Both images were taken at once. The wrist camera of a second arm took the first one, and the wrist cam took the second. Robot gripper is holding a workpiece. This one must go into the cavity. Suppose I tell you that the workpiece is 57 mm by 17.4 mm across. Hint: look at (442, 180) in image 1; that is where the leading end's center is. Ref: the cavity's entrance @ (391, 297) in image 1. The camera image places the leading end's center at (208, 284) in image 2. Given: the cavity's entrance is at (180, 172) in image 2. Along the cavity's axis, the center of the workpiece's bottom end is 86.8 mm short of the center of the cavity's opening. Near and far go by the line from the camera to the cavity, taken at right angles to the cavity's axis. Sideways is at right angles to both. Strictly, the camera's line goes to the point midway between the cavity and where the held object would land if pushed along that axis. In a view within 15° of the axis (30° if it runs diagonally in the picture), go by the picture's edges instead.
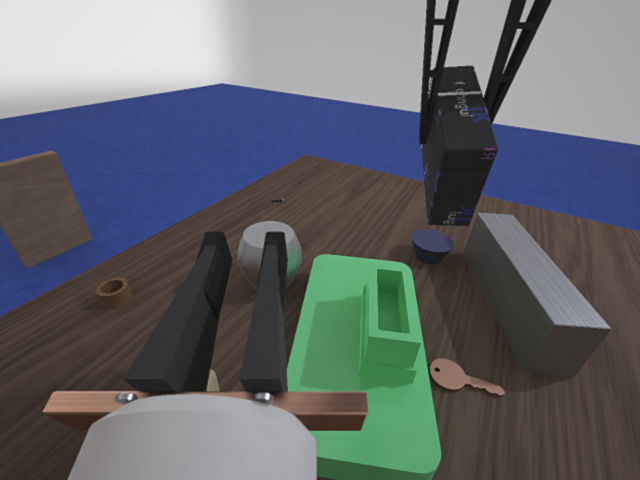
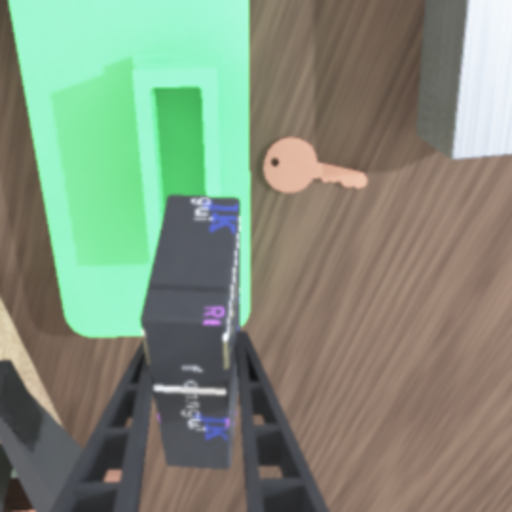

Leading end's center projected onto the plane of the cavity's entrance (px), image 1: (408, 309)
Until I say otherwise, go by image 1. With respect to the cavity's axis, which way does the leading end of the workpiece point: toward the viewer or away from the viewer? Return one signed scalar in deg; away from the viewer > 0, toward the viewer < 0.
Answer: 21.3
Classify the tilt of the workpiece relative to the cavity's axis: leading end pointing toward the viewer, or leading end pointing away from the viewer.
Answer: Away
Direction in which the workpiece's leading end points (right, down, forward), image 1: [0.12, 0.60, 0.79]
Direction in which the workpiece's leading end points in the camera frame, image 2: [0.08, -0.80, 0.59]
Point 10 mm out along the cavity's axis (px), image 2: (179, 179)
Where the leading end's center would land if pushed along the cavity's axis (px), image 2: (208, 195)
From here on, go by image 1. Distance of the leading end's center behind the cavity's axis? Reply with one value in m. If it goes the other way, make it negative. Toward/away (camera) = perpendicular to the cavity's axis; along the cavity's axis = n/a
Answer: -0.006
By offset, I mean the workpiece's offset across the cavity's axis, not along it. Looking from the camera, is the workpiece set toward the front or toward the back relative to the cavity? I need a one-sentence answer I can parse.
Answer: It is set toward the front.
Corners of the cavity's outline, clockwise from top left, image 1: (376, 268), (402, 271), (410, 334), (378, 329)
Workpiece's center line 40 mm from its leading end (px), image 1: (460, 103)
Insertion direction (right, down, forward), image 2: [-0.03, -0.54, 0.84]
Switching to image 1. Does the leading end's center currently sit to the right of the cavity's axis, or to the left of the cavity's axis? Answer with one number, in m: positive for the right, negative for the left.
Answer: 0.012
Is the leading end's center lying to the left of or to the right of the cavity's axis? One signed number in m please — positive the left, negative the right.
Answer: -0.012
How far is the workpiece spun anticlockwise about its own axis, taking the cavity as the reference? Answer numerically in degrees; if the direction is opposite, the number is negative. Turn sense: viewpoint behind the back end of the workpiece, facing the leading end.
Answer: -0.9
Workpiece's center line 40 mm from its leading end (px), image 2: (191, 404)
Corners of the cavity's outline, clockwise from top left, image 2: (149, 87), (201, 86), (208, 246), (162, 247)
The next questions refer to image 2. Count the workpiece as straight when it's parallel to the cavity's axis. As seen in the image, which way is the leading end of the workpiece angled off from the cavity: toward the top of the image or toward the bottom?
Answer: top
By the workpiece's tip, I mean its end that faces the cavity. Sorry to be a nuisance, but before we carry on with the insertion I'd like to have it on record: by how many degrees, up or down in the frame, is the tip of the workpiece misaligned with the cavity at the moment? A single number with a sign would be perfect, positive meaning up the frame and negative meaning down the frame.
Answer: +20.4°
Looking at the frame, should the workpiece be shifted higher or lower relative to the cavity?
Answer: Higher
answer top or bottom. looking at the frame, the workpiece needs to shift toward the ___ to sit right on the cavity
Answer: top
